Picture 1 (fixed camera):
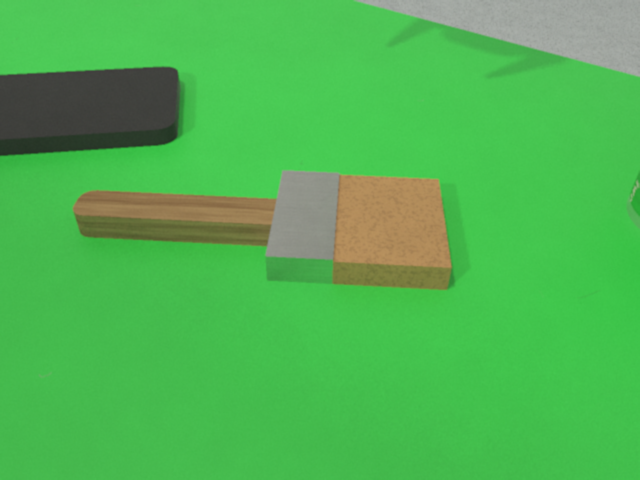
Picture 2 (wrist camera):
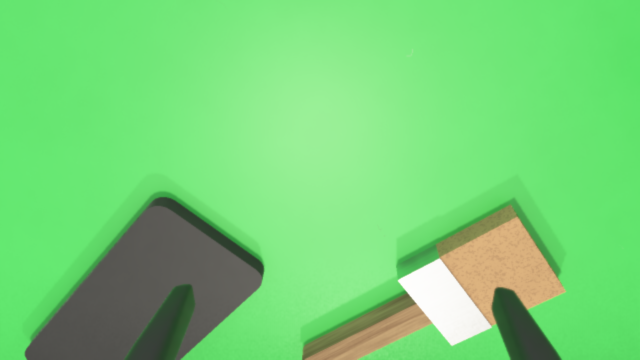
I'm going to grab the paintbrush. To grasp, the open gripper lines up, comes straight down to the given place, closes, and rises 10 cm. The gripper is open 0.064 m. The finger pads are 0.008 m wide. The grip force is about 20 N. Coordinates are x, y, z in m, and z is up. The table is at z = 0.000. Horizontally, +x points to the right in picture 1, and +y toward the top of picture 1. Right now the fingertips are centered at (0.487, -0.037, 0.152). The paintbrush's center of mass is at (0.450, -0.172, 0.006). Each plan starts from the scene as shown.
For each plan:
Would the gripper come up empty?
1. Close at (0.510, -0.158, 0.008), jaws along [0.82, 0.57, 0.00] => Yes.
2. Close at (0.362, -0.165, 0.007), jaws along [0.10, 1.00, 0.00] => No.
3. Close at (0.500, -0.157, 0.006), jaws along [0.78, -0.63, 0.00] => Yes.
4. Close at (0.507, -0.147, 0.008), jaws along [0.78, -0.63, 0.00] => Yes.
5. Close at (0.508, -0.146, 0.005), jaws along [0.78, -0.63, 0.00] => Yes.
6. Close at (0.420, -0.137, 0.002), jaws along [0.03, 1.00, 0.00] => Yes.
